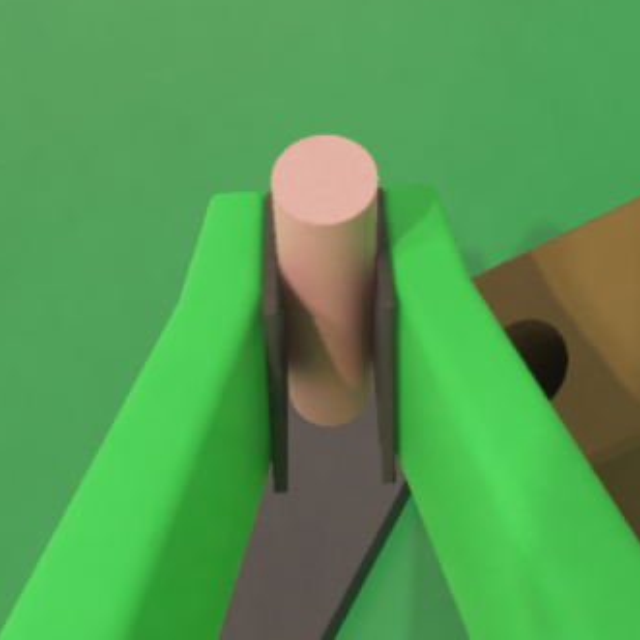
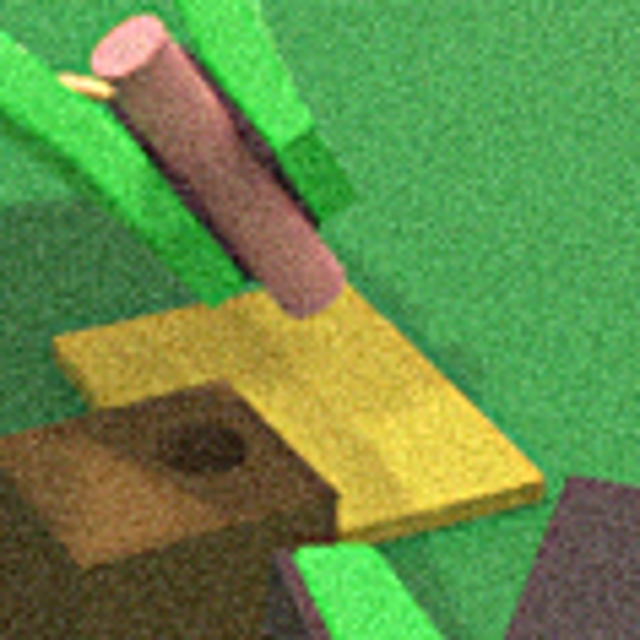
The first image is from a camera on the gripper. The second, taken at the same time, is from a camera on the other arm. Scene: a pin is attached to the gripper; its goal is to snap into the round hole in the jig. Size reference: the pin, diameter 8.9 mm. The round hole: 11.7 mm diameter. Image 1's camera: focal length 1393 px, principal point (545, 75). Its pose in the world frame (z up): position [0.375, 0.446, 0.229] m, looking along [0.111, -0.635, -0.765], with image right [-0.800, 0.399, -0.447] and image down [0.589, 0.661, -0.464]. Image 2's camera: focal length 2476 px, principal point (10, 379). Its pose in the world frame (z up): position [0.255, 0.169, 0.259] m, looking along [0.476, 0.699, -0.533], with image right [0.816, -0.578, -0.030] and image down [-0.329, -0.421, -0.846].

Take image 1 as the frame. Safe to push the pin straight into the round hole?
Not yet. Tilt the pin's back end 22° down in the image and 26° farther from the camera, pivoting on its tip. Shift the pin 13 mm up in the image and 9 mm closer to the camera. Then push it straight in.
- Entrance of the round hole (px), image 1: (523, 366)
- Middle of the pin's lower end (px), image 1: (331, 387)
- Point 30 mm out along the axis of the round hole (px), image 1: (387, 276)
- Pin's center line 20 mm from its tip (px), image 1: (328, 304)
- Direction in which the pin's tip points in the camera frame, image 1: [-0.11, 0.59, 0.80]
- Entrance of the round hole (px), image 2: (201, 448)
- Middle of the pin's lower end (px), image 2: (312, 290)
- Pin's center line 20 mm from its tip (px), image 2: (230, 182)
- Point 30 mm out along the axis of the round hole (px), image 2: (204, 233)
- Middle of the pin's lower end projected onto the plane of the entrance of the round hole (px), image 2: (307, 411)
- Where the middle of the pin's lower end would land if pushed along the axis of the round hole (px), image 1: (413, 430)
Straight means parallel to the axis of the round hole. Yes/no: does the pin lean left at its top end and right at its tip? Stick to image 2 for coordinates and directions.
yes
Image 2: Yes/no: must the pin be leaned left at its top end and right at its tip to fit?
no
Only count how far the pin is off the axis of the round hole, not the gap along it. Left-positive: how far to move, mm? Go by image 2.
13 mm
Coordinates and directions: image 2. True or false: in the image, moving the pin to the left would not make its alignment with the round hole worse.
True
